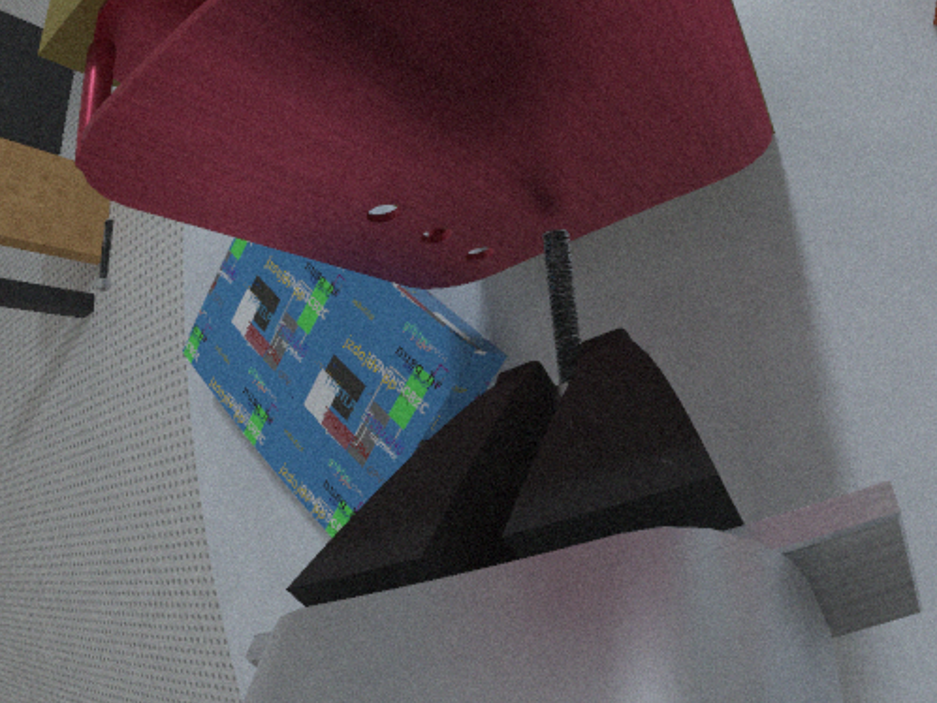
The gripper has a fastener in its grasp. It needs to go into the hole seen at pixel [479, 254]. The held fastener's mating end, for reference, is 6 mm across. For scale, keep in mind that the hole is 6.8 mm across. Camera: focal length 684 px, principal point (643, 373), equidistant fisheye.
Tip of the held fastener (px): (555, 233)
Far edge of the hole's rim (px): (481, 259)
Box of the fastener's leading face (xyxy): [542, 228, 568, 237]
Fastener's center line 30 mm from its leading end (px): (570, 368)
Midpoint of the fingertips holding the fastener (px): (576, 381)
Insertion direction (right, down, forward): [-0.29, -0.95, 0.15]
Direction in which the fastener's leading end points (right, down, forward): [-0.13, -0.98, 0.12]
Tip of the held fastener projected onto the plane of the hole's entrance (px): (552, 221)
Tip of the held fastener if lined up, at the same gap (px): (482, 264)

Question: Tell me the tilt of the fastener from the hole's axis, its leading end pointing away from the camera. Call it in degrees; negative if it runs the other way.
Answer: -3

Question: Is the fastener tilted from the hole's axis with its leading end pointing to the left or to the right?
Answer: Right

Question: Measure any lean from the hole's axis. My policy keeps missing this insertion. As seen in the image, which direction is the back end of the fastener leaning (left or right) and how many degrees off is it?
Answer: Left, 9 degrees

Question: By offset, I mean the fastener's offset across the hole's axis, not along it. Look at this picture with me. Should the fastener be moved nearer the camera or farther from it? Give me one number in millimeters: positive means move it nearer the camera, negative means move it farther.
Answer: -6.9 mm

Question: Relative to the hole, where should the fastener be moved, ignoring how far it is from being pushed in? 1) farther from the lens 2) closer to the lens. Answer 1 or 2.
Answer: 1
